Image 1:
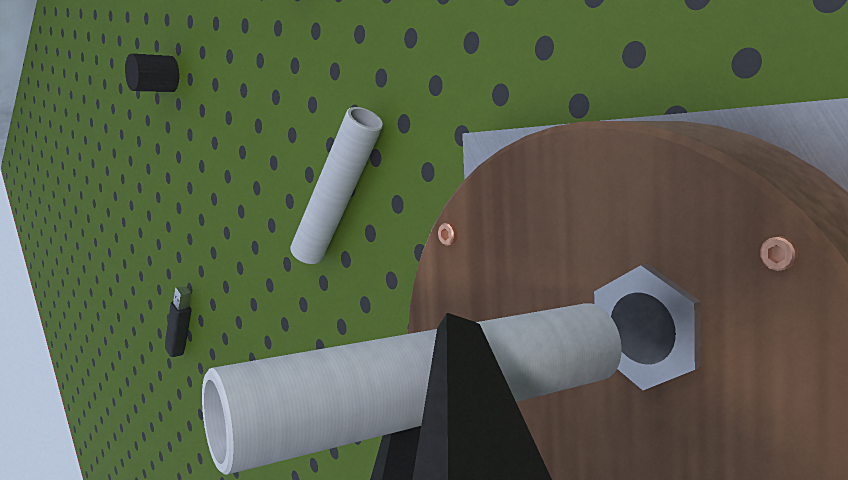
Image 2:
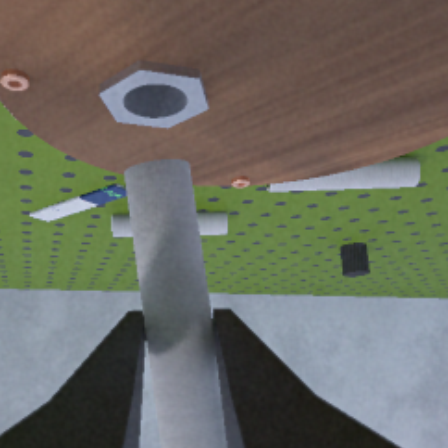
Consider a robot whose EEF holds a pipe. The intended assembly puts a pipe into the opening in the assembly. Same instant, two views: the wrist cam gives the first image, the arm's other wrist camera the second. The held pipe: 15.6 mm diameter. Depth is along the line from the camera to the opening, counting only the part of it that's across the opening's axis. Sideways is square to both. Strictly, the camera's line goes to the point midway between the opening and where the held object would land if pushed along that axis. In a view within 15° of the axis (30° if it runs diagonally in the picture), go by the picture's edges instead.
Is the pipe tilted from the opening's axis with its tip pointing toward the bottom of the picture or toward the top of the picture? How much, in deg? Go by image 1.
Down, 5 degrees
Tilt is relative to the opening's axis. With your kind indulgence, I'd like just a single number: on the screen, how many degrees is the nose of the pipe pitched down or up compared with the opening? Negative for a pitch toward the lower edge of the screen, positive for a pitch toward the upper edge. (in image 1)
-5°
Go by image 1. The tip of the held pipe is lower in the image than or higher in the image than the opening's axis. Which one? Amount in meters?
Higher, 0.0008 m
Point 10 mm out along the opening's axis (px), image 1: (615, 337)
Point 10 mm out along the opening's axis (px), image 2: (156, 139)
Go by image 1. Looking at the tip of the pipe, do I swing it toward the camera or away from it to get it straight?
Away
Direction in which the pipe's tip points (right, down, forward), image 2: [-0.14, -0.98, 0.12]
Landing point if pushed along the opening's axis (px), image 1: (638, 325)
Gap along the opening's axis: 0.0173 m
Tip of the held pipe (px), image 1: (592, 341)
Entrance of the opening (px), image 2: (155, 102)
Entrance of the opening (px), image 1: (641, 328)
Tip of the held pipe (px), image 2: (156, 169)
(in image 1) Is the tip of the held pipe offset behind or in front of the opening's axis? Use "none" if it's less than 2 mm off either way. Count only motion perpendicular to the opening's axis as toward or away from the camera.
none
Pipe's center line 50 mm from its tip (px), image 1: (371, 388)
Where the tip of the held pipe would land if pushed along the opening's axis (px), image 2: (155, 104)
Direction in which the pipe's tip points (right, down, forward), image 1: [0.86, -0.08, 0.51]
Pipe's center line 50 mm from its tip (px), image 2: (187, 382)
